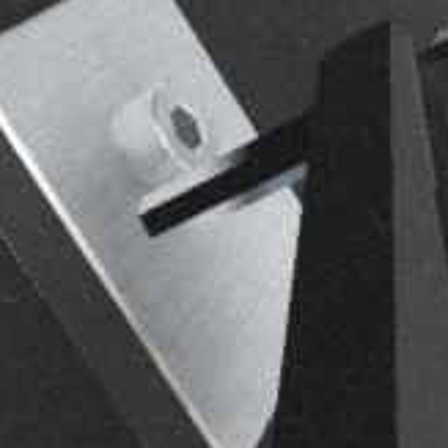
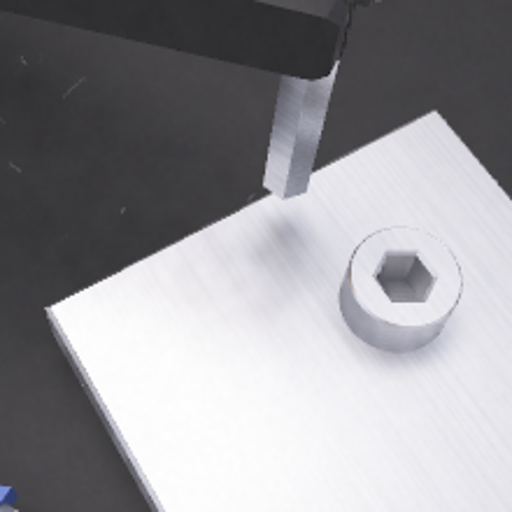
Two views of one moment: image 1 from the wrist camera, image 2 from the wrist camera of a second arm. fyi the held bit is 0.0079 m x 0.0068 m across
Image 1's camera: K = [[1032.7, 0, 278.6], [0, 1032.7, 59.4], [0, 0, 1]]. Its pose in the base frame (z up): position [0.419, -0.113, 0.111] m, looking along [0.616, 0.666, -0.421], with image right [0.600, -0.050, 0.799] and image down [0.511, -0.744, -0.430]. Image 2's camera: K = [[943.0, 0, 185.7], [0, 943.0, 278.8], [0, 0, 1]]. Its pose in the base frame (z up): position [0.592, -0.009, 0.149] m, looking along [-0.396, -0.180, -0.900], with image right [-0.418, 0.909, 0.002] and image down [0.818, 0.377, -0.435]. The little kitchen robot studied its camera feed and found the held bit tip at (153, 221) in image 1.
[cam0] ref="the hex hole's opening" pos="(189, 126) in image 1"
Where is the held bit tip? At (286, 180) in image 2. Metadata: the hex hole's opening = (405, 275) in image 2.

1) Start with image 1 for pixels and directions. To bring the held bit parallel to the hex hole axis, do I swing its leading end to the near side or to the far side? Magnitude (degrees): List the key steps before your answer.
If it were straight, the held bit would be seen about 55° from end-on
It's seen about 55° from end-on
Its rear end leans 55 - 55 = 0°
So: 0°
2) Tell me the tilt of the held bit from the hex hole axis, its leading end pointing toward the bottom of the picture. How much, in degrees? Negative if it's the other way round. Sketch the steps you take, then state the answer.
Leading end at (153, 221)
30 mm back along its center line: (317, 138)
If it were straight, that would be at (319, 141)
The difference has a component of 3.0 px toward the top of the picture
At about 7.39 px/mm, that's 3.0 / 7.39 = 0.4 mm
Its rear end leans asin(0.4 / 30) = 1° that way, so its leading end points toward the bottom of the picture
So: 1
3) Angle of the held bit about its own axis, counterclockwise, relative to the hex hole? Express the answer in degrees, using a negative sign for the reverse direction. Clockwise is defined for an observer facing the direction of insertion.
19
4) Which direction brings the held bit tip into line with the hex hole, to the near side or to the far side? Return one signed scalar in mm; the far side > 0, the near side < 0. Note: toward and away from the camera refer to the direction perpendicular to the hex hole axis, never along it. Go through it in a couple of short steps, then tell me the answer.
Image 1: leading end at (153, 221), hex hole at (189, 126)
Image 2: leading end at (286, 180), hex hole at (405, 275)
Let g be the gap along the axis, d the offset away from image 1's camera, and s the offset downward in image 1
s ≈ 10.8 mm
In image 1 it looks -11.1 mm out along the axis: 0.86 g + 0.52 d - 0.02 s = -11.1
In image 2 it looks 5.8 mm out along the axis: 0.48 g - 0.59 d - 0.65 s = 5.8
Solving: g = 0.3 mm, d = -21.5 mm
So: 21.5
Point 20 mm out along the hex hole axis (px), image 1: (284, 76)
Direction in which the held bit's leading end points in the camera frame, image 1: [-0.79, 0.44, 0.42]
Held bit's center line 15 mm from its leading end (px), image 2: (297, 124)
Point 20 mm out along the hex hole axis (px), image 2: (437, 208)
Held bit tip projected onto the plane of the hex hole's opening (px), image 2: (286, 181)
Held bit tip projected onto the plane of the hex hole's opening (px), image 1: (152, 222)
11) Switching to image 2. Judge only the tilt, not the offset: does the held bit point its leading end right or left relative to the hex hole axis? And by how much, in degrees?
1° left
